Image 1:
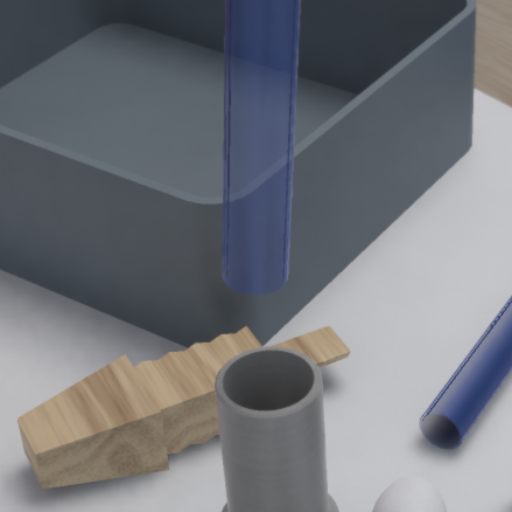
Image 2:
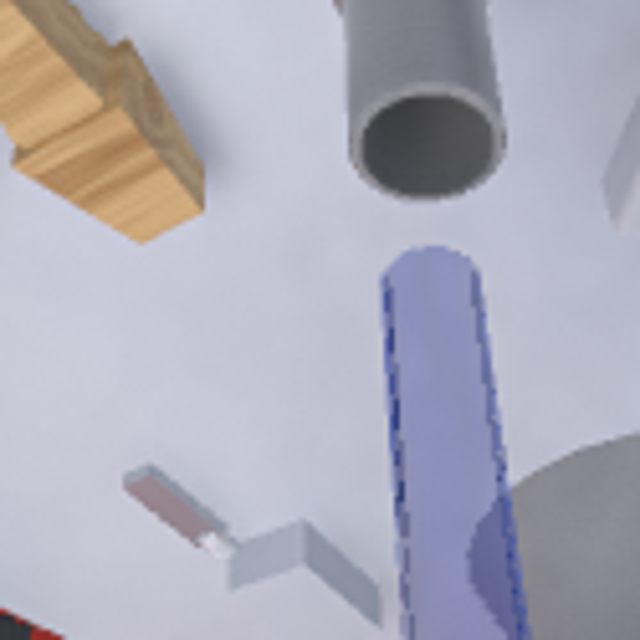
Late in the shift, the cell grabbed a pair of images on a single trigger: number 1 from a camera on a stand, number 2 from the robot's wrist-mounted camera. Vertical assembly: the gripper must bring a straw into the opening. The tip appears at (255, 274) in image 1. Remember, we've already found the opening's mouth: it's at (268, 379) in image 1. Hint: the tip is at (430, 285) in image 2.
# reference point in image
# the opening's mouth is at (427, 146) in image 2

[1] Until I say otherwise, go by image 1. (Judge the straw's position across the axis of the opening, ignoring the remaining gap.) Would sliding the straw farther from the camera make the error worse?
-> Yes
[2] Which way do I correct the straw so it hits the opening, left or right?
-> right
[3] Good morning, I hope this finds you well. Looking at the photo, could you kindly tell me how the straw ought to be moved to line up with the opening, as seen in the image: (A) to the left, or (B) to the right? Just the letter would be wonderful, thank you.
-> B
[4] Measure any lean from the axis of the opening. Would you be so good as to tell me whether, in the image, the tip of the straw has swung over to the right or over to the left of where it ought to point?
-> It has swung 5° over to the left.
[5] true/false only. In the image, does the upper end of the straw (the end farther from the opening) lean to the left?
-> false
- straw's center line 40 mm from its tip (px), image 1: (261, 55)
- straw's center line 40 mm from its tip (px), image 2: (459, 574)
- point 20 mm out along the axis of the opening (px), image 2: (439, 268)
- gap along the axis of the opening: 21.4 mm
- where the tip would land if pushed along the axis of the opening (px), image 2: (418, 153)
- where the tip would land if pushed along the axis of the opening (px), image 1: (263, 375)
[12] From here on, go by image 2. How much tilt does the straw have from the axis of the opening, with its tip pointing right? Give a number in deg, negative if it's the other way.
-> 0
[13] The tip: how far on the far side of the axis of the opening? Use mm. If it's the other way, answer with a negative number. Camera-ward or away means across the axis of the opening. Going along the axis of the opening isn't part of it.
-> 0.9
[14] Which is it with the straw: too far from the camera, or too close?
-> Too far from the camera, 0.9 mm.
